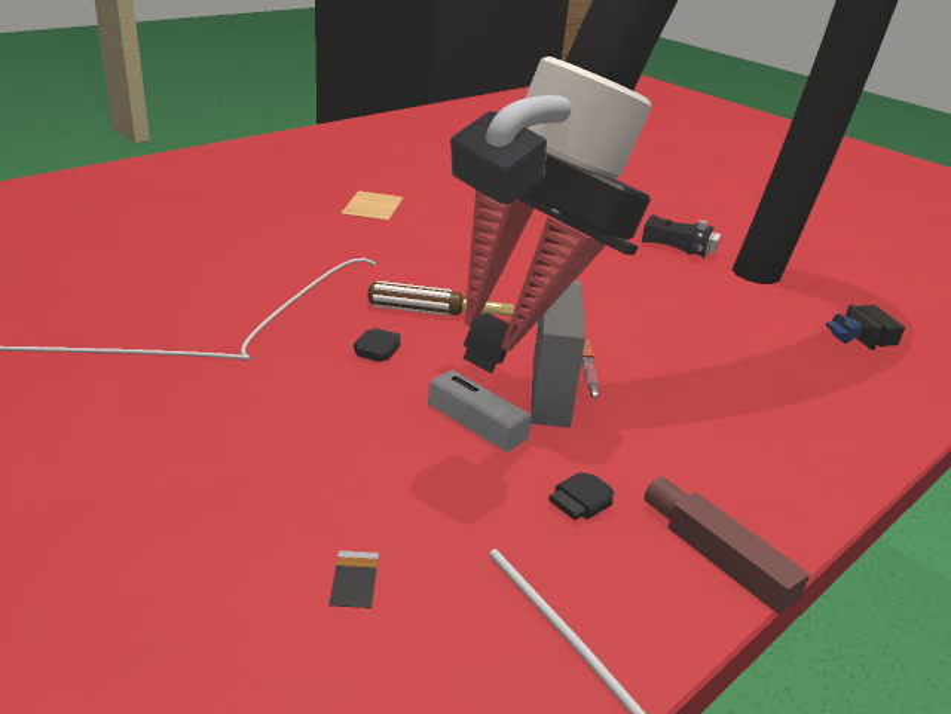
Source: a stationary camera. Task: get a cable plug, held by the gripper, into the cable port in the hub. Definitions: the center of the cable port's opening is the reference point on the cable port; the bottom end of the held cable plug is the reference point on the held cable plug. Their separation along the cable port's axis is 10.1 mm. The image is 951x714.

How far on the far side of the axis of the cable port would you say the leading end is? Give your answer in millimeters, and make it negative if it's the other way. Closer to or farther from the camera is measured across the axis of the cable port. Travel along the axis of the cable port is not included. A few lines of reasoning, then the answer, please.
Leading end at [477, 365], cable port at [464, 384]
Gap along the axis ≈ 10.1 mm
Pushed straight in, it lands at [476, 378]
Its miss has a component of 6.3 px away from the camera
Scale that way ≈ 0.87 px/mm
Offset = 6.3 / 0.87 = 7.2 mm
Answer: 7.2
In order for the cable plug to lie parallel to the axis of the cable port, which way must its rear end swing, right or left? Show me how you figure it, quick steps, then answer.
Leading end at [477, 365]
30 mm back along its center line: [496, 322]
If it were straight, that would be at [481, 323]
The difference has a component of 14.5 px right
At about 1.63 px/mm, that's 14.5 / 1.63 = 8.9 mm
Its rear end leans asin(8.9 / 30) = 17° that way, so its leading end points left
Answer: left
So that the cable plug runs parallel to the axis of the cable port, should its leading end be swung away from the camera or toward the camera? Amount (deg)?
away, 14°
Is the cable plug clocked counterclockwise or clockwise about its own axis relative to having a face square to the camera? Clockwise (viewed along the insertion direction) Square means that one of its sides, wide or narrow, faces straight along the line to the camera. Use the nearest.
clockwise
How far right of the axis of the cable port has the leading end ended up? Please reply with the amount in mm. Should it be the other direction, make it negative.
6.9
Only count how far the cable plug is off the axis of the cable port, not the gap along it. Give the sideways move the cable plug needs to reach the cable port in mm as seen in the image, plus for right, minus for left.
-6.9 mm
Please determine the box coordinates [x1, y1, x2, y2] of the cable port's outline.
[450, 376, 479, 392]
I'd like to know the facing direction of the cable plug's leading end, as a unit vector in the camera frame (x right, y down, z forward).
[-0.38, 0.88, 0.29]
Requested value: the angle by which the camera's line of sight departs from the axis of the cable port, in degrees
57°
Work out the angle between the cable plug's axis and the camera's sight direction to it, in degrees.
73°
